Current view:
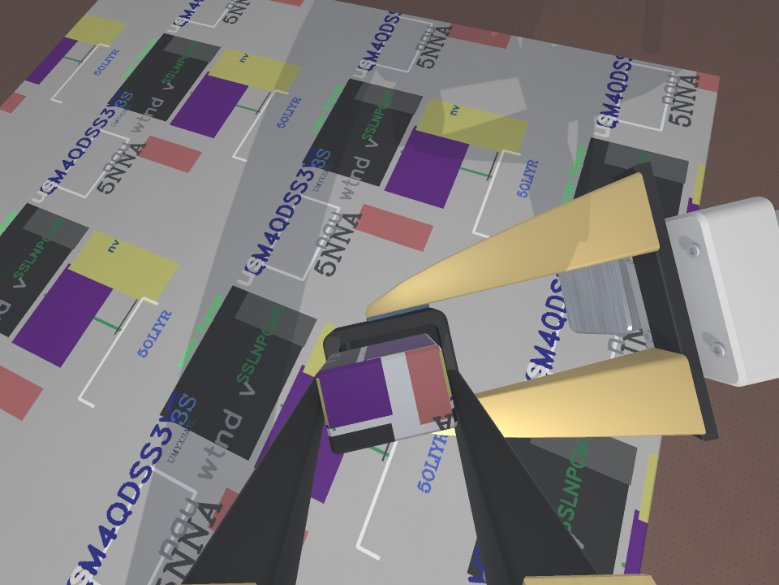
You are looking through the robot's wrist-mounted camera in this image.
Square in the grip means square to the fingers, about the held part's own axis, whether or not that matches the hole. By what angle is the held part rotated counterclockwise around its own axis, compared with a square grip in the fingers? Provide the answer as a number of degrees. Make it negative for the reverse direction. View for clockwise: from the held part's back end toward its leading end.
11
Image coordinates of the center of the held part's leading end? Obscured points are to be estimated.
(385, 375)
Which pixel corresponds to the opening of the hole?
(394, 367)
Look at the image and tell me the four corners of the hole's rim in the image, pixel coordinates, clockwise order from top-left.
(337, 344), (436, 322), (452, 390), (352, 413)
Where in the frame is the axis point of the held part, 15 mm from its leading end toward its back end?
(386, 389)
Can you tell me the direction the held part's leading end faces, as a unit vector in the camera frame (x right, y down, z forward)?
[-0.02, 0.02, 1.00]
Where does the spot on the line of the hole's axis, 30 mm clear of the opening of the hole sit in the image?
(399, 393)
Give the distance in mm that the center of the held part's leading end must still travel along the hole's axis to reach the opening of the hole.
Unclear when looking along the axis: probably 4 to 17 mm. A look from the side would help.
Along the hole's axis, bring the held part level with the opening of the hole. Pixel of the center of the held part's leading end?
(385, 369)
